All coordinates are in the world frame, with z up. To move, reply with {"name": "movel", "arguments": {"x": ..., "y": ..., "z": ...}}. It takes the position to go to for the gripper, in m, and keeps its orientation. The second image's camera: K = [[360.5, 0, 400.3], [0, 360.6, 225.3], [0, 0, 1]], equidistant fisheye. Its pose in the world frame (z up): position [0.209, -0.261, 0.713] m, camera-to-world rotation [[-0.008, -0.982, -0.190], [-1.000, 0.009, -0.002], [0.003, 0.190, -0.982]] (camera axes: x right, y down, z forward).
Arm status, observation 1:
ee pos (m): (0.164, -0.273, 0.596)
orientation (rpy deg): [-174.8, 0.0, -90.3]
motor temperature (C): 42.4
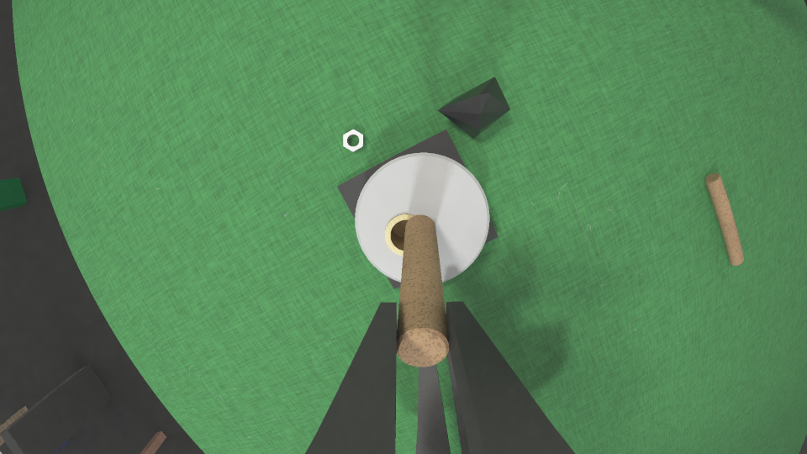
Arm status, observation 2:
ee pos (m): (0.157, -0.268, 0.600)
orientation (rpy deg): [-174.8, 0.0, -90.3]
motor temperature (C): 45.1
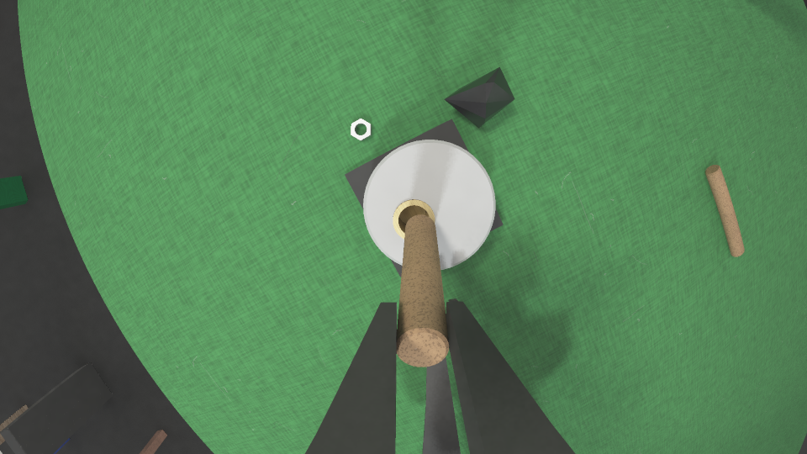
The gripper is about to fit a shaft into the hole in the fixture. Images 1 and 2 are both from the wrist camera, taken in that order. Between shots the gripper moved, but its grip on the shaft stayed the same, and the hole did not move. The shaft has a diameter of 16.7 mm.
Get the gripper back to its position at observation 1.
{"name": "movel", "arguments": {"x": 0.164, "y": -0.273, "z": 0.596}}
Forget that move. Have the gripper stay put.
{"name": "movel", "arguments": {"x": 0.157, "y": -0.268, "z": 0.600}}
